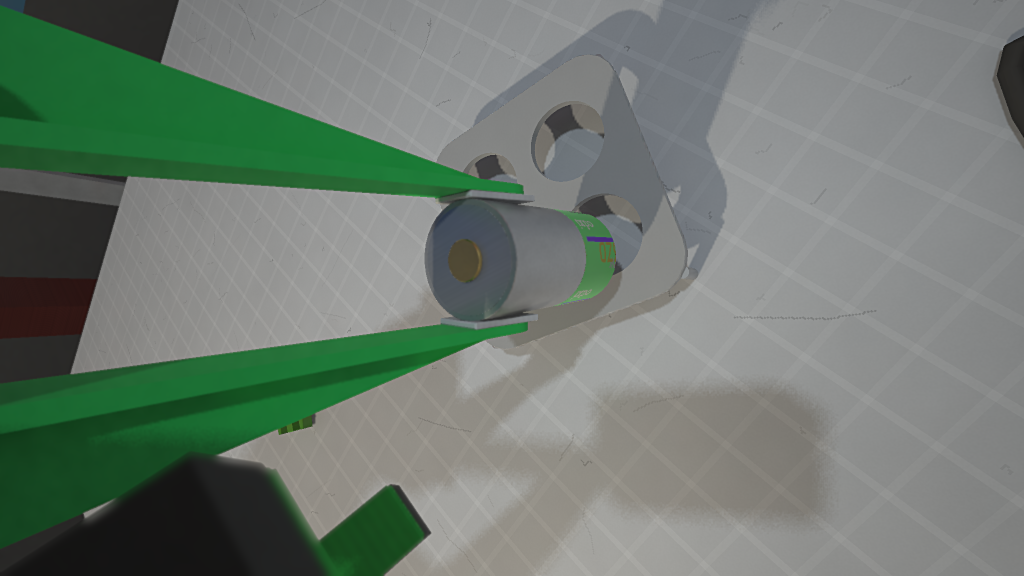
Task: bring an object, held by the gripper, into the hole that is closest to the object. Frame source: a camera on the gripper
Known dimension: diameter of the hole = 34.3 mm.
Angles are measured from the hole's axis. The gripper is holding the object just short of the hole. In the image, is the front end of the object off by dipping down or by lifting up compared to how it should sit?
up

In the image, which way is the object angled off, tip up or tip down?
Tip up

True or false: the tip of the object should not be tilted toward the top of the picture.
True

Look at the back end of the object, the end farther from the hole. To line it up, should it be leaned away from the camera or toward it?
Toward it

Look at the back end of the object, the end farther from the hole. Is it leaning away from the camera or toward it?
Away

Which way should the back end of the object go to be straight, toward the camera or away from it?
Toward the camera, by 3°.

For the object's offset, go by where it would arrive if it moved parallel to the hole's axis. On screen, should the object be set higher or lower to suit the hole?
higher

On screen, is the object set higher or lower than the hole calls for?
lower

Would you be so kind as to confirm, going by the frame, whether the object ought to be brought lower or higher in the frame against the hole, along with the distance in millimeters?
Higher, 10 mm
